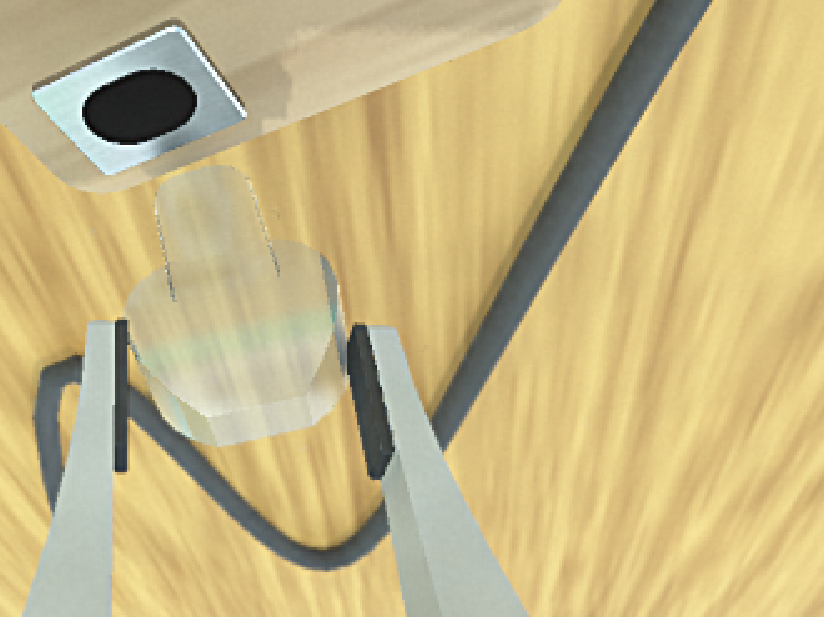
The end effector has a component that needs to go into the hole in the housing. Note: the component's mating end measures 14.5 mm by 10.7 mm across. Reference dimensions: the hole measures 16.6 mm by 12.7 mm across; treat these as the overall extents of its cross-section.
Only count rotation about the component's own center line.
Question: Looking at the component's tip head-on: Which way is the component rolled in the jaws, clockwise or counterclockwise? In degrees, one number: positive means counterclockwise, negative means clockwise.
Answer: -15
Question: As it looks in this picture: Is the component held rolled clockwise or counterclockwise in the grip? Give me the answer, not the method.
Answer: Counterclockwise
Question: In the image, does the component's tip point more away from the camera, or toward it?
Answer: Away
